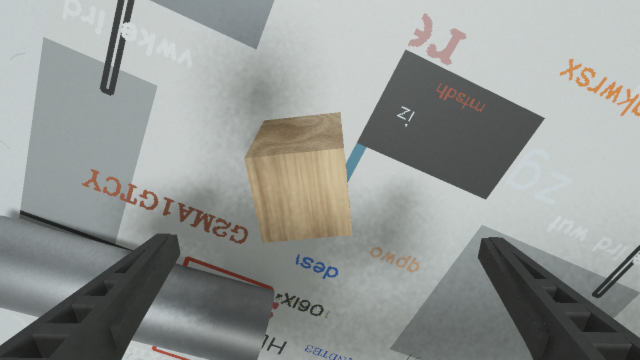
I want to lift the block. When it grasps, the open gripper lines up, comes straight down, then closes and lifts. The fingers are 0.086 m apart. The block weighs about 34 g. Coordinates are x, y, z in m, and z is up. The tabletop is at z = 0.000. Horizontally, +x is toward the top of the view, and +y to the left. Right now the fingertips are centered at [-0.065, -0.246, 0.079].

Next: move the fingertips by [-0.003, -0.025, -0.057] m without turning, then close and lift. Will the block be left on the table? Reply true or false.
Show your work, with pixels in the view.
Open fingertips: [286, 173] and [492, 175]
Their height above the table: 0.022 m
Way in: a finger hits the block at [276, 207].
Answer: true
